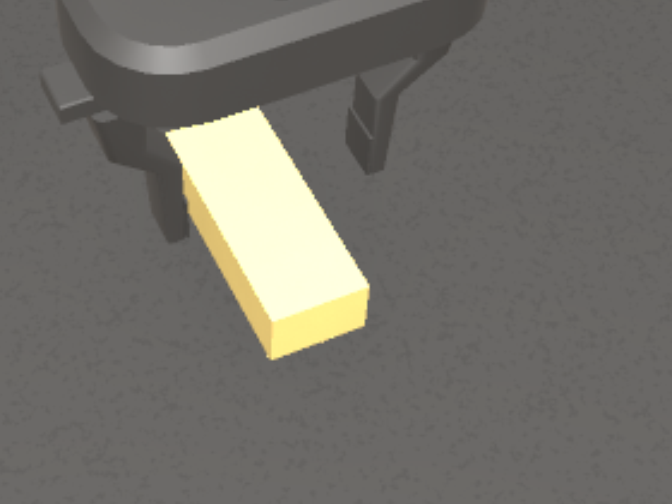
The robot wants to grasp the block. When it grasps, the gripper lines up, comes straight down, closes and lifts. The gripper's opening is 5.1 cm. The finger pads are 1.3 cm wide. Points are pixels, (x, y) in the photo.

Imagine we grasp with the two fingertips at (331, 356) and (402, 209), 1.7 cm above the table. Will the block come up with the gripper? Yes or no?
No
